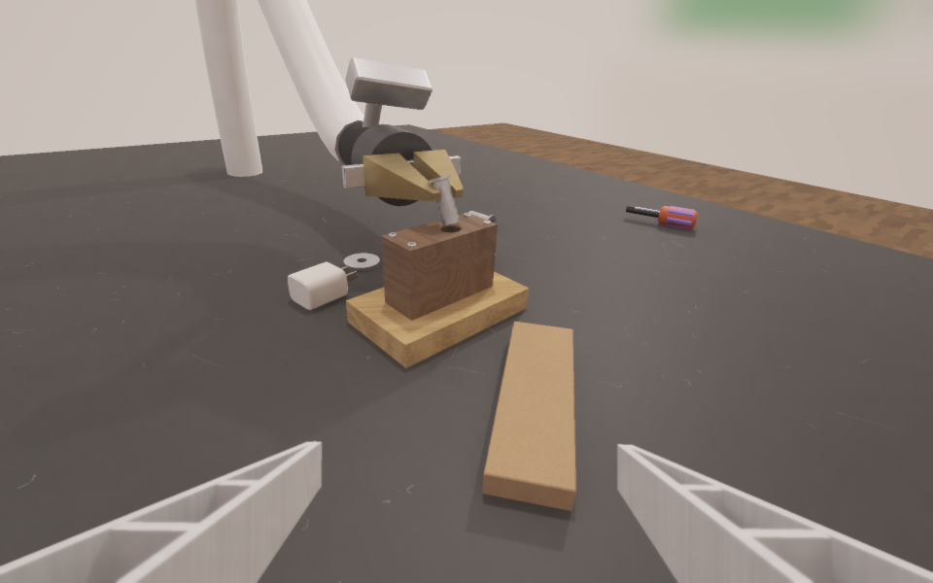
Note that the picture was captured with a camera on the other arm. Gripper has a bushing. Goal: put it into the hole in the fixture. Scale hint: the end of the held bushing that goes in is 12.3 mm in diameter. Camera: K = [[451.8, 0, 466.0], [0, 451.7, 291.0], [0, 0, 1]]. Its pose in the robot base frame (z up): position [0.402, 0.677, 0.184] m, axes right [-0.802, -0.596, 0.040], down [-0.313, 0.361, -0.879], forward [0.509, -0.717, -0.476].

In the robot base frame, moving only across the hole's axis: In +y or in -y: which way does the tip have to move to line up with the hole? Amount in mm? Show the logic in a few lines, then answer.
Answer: Move right ≈ -0.9 mm, along [-0.79, -0.61, 0.00]
Move away from the camera ≈ 1.5 mm, along [0.61, -0.79, 0.00]
y: -0.9 × -0.61 + 1.5 × -0.79 = -0.6 mm
So: -y, 0.6 mm

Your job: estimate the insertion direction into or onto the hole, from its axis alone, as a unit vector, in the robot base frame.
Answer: [0.00, 0.00, -1.00]

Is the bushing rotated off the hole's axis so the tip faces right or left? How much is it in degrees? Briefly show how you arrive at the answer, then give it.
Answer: Tip at x=451, y=223
30 mm back along its center line: x=439, y=181
If it were straight, that would be at x=452, y=180
The difference has a component of 13.2 px left
At about 1.47 px/mm, that's 13.2 / 1.47 = 9.0 mm
Its tail end leans asin(9.0 / 30) = 17° that way, so its tip points right
So: Right, 17°

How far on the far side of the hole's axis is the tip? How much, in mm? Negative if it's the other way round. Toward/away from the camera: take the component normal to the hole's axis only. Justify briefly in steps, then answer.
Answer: Tip at x=451, y=223, hole at x=450, y=228
Gap along the axis ≈ 4.4 mm
Pushed straight in, it lands at x=451, y=229
Its miss has a component of 0.7 px towards the camera
Scale that way ≈ 0.5 px/mm
Offset = 0.7 / 0.5 = 1.4 mm
So: -1.4

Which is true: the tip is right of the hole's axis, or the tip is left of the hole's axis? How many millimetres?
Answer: Right, 0.9 mm

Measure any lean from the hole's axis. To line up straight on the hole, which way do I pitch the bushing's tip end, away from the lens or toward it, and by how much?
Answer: Away from the lens, 16°

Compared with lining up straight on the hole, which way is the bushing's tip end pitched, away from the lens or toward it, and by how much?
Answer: Toward the lens, 16°

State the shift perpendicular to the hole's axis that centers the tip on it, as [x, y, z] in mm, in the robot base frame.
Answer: [1.6, -0.6, 0.0]

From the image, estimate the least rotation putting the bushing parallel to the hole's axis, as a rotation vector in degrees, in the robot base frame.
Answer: [-1, -23, 0]

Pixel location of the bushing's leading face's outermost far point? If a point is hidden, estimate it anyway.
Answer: x=452, y=222

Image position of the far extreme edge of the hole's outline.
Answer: x=450, y=225

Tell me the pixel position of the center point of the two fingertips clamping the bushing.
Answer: x=447, y=194

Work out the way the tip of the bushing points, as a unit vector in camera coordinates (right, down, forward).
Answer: [0.27, 0.94, 0.22]

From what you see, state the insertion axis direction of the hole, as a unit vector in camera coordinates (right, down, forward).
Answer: [-0.04, 0.88, 0.48]

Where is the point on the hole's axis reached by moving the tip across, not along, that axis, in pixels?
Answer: x=450, y=222
